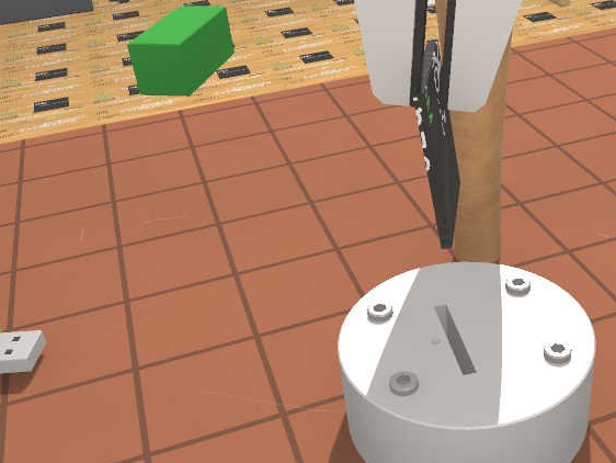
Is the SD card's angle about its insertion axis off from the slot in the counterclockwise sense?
No.

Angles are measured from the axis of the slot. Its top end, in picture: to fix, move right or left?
right

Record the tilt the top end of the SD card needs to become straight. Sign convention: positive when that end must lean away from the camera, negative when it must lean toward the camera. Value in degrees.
1.8°

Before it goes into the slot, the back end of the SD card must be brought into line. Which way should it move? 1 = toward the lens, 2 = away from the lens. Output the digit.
2
